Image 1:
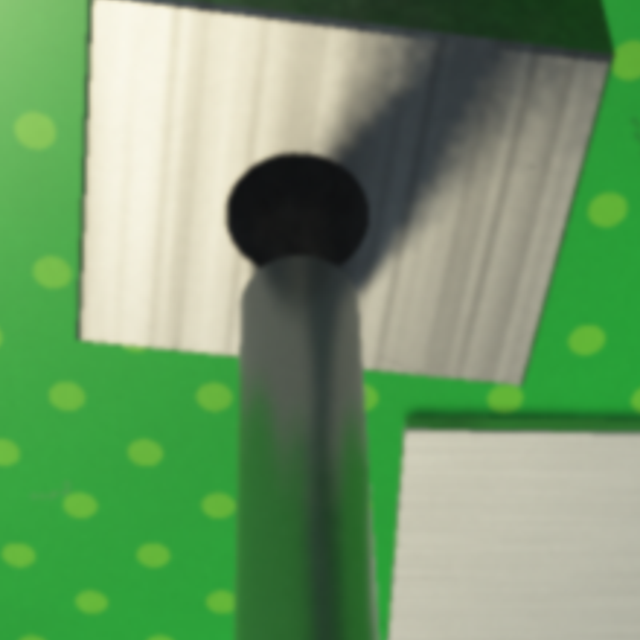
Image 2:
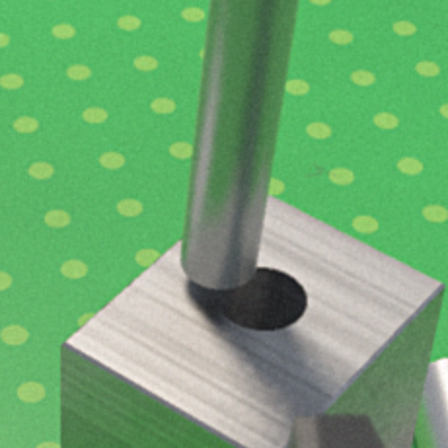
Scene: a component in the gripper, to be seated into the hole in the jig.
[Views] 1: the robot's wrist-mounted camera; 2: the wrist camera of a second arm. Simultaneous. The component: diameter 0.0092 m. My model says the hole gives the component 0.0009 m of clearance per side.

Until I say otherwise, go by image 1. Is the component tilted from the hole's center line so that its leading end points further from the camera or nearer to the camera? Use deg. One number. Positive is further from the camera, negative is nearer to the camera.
2
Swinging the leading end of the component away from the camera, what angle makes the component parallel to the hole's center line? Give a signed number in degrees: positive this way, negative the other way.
-2
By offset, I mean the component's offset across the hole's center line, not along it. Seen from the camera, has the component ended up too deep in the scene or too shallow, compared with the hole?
Too deep
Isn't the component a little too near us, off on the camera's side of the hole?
No
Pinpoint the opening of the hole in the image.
(297, 216)
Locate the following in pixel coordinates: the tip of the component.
(299, 308)
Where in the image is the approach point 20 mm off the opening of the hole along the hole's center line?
(300, 386)
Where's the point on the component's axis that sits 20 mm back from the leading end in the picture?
(303, 474)
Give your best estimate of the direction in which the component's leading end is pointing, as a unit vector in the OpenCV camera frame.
[-0.04, -0.74, 0.67]
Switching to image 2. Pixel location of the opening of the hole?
(261, 298)
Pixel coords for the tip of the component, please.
(218, 261)
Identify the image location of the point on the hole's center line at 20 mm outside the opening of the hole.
(276, 169)
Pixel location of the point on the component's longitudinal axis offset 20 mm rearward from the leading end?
(236, 132)
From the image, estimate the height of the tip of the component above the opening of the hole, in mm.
3.1
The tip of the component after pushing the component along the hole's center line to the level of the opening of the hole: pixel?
(216, 280)
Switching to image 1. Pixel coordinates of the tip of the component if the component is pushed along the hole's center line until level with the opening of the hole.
(299, 283)
